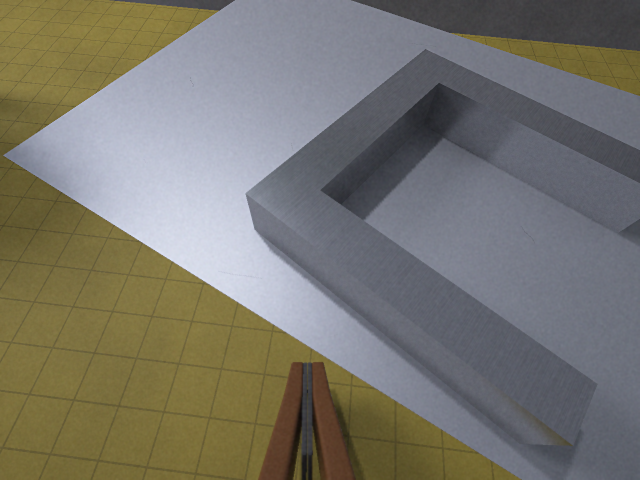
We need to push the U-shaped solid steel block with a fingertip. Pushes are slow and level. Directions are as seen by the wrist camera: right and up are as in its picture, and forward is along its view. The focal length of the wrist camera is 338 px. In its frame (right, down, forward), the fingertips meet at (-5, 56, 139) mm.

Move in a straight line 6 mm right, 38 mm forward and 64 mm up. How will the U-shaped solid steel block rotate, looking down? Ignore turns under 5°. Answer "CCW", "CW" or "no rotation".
CW

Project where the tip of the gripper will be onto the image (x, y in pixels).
(321, 224)

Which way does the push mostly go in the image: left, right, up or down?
up

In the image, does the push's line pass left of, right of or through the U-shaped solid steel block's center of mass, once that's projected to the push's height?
Left of it
